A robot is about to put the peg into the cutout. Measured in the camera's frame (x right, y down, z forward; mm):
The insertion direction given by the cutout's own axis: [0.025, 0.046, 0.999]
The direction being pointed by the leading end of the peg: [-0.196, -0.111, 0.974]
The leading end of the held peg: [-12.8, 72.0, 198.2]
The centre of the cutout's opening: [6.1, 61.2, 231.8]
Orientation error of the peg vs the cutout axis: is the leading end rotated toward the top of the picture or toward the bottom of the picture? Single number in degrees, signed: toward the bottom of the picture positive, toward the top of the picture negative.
-9

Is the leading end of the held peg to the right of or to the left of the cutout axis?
Left

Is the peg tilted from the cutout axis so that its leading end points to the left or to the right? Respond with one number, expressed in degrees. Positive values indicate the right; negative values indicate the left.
-13

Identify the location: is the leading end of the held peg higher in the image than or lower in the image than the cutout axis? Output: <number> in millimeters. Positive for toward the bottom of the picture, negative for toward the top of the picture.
12
